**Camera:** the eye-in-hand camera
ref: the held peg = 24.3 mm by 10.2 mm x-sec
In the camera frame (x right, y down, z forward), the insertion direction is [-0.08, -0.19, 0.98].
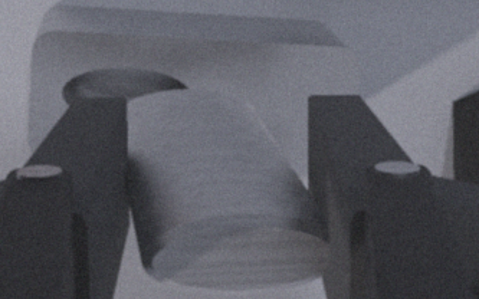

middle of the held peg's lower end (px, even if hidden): (184, 117)
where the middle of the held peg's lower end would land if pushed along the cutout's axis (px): (175, 83)
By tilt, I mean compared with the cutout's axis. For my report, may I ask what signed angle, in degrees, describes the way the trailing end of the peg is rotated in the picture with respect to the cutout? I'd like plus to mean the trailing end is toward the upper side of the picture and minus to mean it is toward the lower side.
-2°
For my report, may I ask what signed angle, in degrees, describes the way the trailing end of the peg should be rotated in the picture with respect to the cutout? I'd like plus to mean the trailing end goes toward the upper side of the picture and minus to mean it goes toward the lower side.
+2°
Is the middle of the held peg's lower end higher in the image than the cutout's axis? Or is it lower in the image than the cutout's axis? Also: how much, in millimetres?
higher, 2.3 mm
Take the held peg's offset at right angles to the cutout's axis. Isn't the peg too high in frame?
Yes
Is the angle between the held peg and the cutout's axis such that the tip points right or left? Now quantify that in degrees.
left, 3°
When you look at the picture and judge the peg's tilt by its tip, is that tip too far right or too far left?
The tip is too far left.
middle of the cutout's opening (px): (127, 95)
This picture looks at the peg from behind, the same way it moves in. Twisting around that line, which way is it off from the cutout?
Counterclockwise.
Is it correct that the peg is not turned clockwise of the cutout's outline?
Yes
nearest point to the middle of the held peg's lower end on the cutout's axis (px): (130, 131)
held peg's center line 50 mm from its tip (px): (228, 220)
